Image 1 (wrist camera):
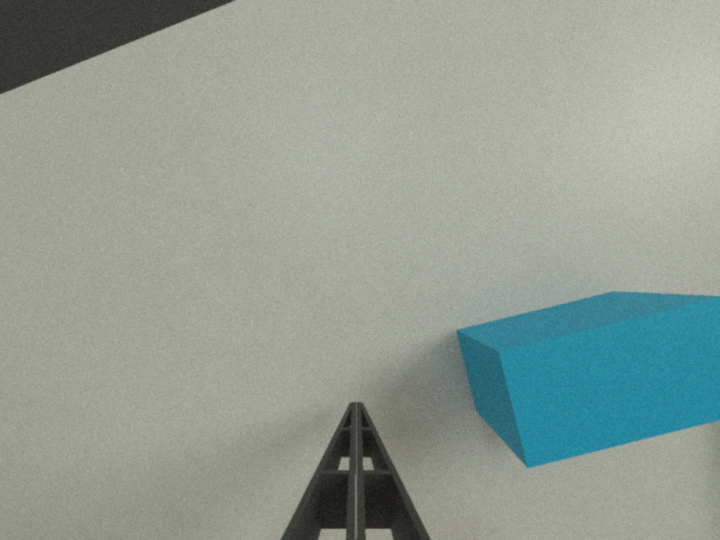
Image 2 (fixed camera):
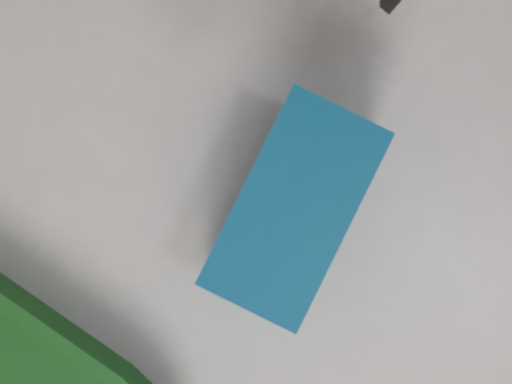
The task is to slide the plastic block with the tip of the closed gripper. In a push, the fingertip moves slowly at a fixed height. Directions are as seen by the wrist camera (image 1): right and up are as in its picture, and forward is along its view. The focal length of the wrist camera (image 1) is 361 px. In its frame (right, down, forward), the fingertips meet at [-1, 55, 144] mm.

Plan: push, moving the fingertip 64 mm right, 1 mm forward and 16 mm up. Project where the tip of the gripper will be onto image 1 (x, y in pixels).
[516, 368]

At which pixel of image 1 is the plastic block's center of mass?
[578, 363]

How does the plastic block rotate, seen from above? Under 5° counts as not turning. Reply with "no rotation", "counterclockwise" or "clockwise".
no rotation

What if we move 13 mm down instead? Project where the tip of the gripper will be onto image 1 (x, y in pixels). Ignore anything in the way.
[356, 440]
